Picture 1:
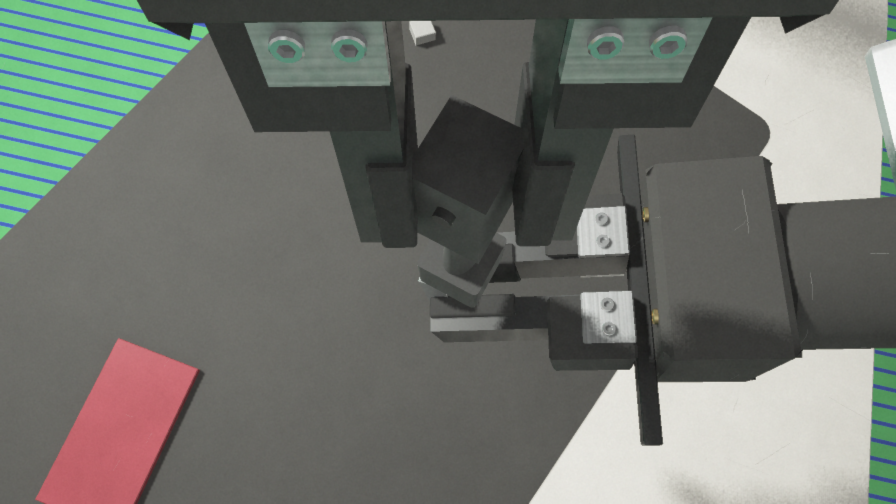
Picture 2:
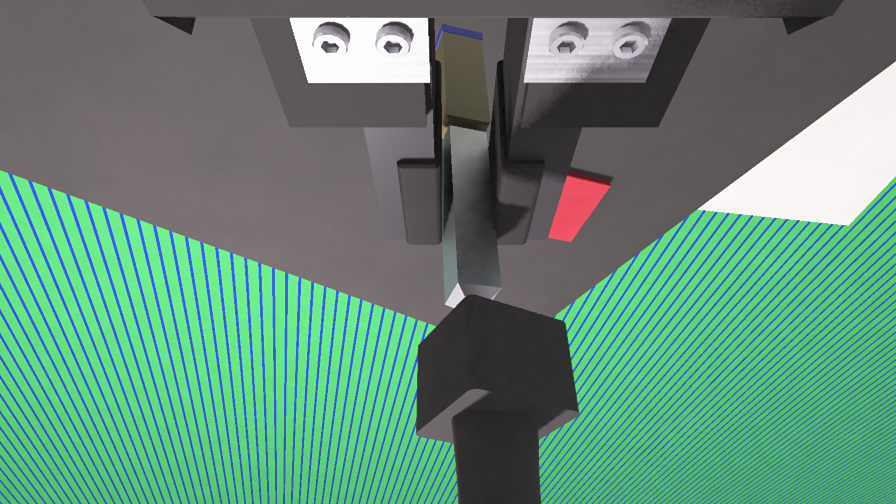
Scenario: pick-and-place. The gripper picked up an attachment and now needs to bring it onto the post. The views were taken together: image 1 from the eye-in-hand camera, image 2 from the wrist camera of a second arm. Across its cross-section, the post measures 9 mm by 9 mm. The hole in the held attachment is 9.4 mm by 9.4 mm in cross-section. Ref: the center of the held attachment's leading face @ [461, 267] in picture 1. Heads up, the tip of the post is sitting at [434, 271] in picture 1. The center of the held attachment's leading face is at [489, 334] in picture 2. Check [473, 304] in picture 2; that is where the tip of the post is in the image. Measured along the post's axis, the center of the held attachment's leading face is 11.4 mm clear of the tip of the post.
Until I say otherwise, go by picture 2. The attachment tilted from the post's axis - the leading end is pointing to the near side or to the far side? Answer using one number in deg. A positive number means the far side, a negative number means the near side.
5

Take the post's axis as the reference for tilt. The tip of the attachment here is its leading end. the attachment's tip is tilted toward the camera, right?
no

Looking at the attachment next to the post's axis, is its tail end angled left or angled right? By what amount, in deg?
left, 1°

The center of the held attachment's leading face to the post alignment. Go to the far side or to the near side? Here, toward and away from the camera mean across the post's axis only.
far side

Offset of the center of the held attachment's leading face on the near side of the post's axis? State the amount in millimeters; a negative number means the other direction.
9.5

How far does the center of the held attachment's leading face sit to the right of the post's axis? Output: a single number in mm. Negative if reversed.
2.7

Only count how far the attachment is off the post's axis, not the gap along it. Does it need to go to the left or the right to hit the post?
left

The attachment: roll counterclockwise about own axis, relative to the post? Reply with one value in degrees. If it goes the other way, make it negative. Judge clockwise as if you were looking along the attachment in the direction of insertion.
-11

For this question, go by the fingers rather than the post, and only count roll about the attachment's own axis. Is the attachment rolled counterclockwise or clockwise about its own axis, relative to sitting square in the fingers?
clockwise
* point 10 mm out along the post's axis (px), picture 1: [430, 263]
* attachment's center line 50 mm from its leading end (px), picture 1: [464, 208]
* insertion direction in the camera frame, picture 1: [0.09, 0.28, 0.96]
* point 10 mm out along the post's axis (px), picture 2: [476, 350]
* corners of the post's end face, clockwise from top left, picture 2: [464, 296], [490, 299], [481, 311], [456, 309]
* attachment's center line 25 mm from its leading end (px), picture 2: [498, 479]
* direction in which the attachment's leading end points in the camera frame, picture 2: [-0.01, -0.78, 0.62]
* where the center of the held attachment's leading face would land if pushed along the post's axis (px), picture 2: [485, 278]
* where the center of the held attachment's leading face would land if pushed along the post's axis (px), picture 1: [463, 276]

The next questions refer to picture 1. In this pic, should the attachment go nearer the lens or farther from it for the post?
Farther

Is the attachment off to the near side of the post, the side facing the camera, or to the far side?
near
